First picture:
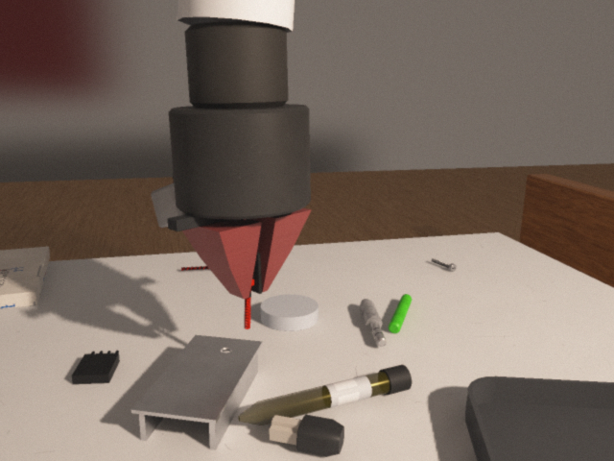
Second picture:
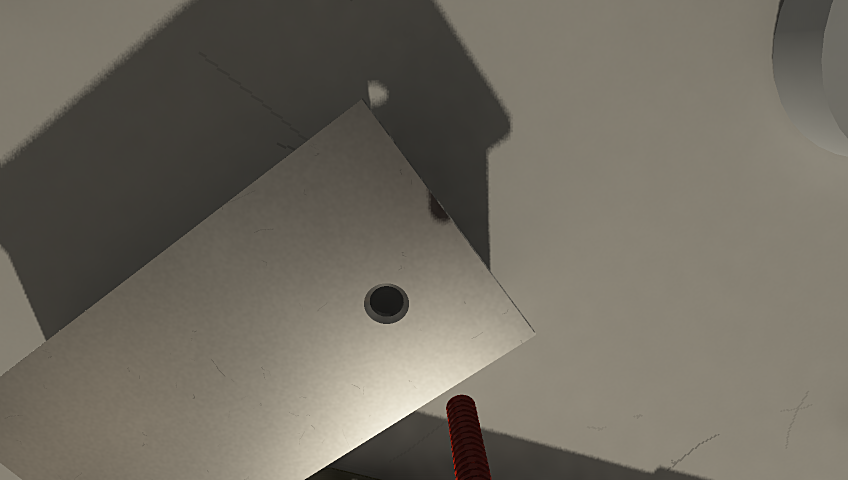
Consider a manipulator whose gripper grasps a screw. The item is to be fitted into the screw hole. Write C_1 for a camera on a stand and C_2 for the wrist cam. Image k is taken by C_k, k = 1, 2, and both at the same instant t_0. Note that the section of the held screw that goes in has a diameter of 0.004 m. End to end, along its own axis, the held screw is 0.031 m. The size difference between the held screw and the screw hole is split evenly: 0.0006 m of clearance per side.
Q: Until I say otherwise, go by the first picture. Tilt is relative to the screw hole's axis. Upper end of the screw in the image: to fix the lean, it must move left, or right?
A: left
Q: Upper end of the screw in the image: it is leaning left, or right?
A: right
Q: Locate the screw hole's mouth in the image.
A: (226, 350)
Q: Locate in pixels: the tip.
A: (247, 328)
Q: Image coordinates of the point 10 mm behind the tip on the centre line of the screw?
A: (247, 312)
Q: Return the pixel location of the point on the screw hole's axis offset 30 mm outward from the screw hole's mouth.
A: (224, 303)
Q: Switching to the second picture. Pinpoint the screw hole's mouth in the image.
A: (386, 303)
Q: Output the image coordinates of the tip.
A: (460, 405)
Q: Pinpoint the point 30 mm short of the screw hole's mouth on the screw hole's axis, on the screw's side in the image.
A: (375, 444)
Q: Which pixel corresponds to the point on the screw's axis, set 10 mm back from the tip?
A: (470, 464)
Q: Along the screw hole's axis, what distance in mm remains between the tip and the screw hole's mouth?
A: 14.1 mm
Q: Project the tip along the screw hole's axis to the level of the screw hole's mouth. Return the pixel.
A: (451, 348)
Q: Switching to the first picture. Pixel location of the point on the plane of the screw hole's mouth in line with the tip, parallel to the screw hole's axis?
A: (247, 349)
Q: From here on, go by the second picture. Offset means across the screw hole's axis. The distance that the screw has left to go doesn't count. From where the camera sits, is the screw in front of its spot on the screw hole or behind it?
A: behind
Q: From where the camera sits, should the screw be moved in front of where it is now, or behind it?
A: in front
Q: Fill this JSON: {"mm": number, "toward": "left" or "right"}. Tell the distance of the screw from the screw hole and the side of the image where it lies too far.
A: {"mm": 9.6, "toward": "right"}
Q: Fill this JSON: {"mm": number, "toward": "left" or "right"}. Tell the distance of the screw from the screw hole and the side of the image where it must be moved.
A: {"mm": 9.6, "toward": "left"}
